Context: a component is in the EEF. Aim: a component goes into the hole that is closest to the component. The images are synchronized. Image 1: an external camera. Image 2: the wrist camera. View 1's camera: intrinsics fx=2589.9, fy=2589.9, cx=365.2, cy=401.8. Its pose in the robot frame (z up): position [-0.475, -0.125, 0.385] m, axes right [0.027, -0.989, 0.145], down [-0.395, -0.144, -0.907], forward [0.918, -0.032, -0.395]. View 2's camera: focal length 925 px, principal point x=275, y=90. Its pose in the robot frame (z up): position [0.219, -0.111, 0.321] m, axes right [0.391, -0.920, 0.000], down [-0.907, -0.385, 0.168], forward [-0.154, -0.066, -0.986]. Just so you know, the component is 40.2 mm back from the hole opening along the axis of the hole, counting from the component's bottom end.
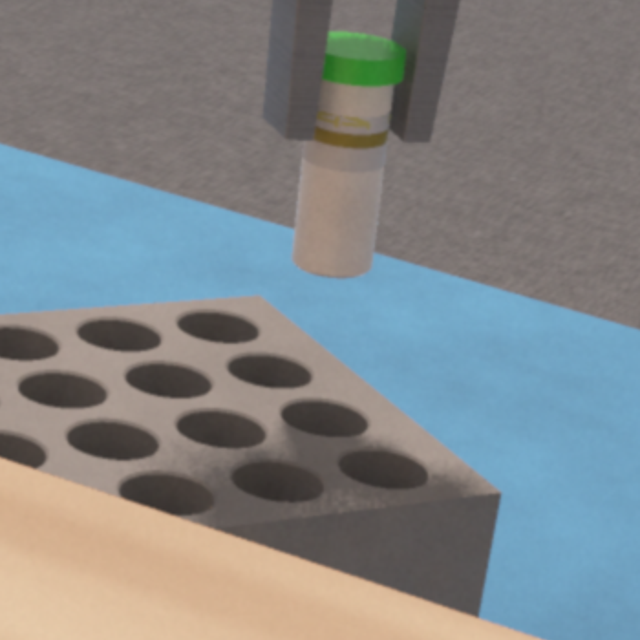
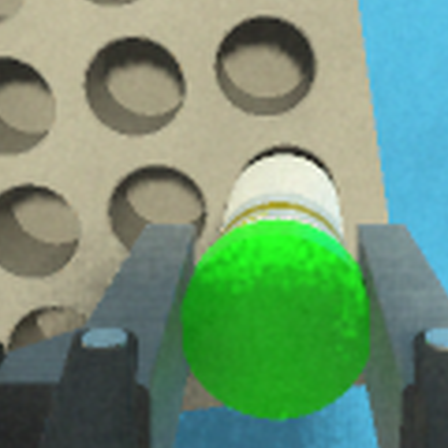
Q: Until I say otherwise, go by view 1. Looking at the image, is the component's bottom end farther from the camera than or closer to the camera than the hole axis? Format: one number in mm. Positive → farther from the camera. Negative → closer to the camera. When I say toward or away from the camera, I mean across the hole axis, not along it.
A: 8
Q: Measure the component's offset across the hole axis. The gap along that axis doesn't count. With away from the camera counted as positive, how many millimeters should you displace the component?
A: -8 mm
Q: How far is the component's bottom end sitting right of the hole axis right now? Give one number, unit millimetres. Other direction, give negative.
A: -4
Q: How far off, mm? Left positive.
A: 4 mm
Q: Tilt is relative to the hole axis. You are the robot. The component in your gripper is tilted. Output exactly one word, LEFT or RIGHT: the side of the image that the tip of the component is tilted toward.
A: RIGHT
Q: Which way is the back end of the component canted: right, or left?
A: It's canted left.
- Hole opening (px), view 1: x=325, y=417
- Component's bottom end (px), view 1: x=331, y=265
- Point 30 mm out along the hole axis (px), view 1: x=340, y=314
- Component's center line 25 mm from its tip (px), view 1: x=341, y=176
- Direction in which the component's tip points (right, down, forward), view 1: [-0.11, 0.92, 0.38]
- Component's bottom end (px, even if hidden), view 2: x=283, y=207
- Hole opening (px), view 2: x=285, y=195
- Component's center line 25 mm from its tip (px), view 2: x=281, y=246
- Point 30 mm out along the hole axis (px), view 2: x=287, y=235
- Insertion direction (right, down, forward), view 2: [0.00, -0.17, 0.99]
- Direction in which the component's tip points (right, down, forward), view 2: [0.03, -0.14, 0.99]
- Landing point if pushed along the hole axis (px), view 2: x=282, y=158
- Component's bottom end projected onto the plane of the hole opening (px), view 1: x=310, y=402
